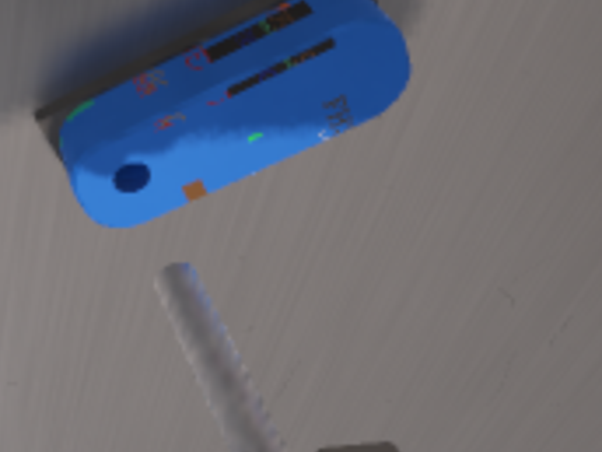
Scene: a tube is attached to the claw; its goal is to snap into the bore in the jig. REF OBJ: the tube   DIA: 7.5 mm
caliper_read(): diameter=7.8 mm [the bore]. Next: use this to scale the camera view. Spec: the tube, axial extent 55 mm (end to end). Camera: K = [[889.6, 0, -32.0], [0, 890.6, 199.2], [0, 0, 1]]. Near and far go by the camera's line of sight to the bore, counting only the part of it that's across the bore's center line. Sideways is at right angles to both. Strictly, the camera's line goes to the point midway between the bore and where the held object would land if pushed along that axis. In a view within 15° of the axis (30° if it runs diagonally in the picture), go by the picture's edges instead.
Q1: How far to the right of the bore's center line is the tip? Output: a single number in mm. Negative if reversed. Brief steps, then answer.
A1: Tip at x=174, y=278, bore at x=131, y=178
Gap along the axis ≈ 30.1 mm
Pushed straight in, it lands at x=133, y=170
Its miss has a component of 3.8 px to the right
Scale that way ≈ 5.12 px/mm
Offset = 3.8 / 5.12 = 0.7 mm
=> +0.7
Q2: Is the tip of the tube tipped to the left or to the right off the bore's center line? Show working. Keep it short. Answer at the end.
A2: Tip at x=174, y=278
30 mm back along its center line: x=244, y=421
If it were straight, that would be at x=230, y=423
The difference has a component of 13.5 px to the right
At about 6.97 px/mm, that's 13.5 / 6.97 = 1.9 mm
Its back end leans asin(1.9 / 30) = 4° that way, so its tip points to the left
=> Left
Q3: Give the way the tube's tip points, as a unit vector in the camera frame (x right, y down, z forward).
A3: [-0.16, -0.63, 0.76]
